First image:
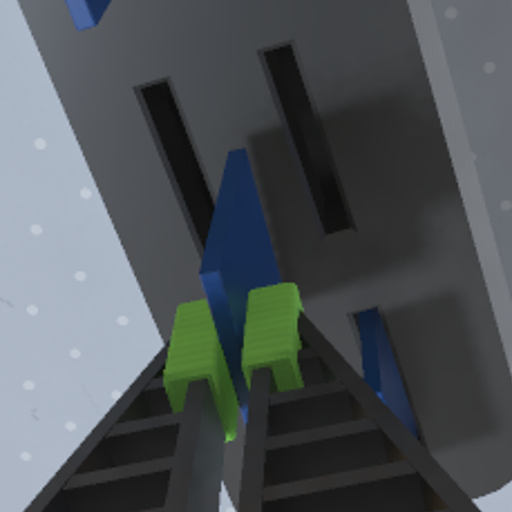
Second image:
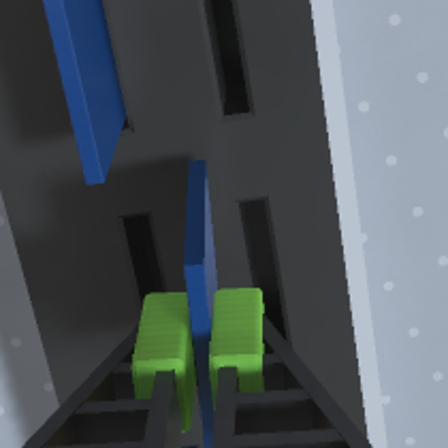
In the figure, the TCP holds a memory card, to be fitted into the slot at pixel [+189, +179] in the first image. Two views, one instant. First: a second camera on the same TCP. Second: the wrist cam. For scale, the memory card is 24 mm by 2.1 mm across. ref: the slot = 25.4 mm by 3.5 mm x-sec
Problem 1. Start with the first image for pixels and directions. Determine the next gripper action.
Turn the memory card 5 degrees counterclockwise, as seen from its tail end. Shift the memory card 9.8 mm left and 4.8 mm towards the camera. Then guide it straight in.
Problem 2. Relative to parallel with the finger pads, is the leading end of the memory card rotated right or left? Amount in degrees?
2 degrees right
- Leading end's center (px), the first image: (261, 235)
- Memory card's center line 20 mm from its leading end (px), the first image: (248, 315)
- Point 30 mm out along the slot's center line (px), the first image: (164, 289)
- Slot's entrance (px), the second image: (265, 286)
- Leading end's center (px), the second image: (205, 245)
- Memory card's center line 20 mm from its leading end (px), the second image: (205, 315)
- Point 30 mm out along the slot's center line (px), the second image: (265, 407)
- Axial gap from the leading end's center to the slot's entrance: 3.0 mm
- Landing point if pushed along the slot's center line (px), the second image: (206, 236)
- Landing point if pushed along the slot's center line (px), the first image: (261, 225)
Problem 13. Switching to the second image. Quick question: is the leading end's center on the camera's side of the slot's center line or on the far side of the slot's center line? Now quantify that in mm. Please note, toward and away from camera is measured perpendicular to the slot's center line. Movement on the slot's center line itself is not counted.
7.2 mm to the camera's side
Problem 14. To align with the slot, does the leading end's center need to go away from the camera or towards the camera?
Away
